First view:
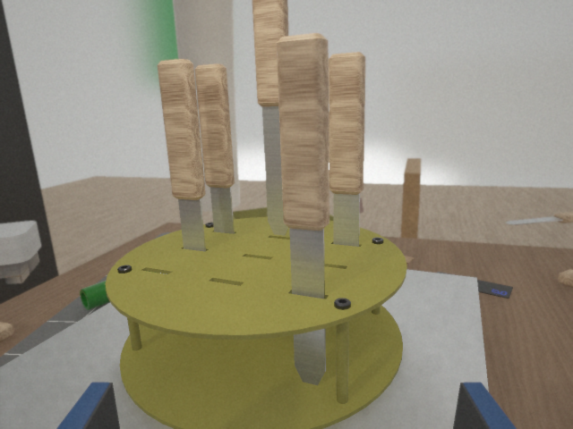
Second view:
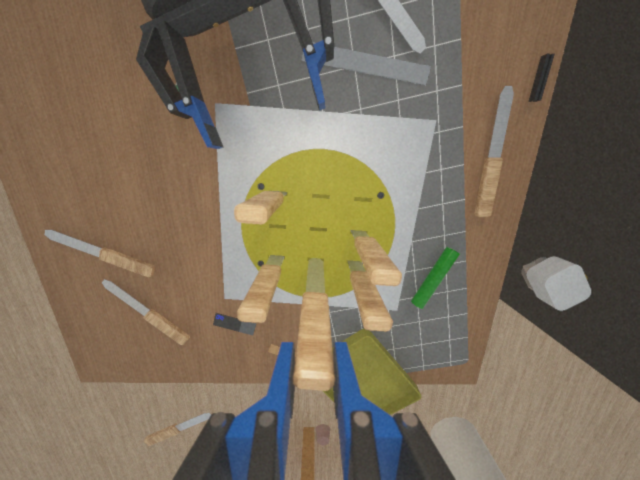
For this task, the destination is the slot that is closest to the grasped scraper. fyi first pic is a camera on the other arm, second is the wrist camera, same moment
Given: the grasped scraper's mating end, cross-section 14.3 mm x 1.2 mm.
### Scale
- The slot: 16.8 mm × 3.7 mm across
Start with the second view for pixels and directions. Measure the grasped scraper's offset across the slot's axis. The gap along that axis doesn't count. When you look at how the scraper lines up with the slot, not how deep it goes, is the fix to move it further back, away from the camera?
Yes

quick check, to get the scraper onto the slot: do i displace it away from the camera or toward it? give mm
away from the camera, 2.5 mm
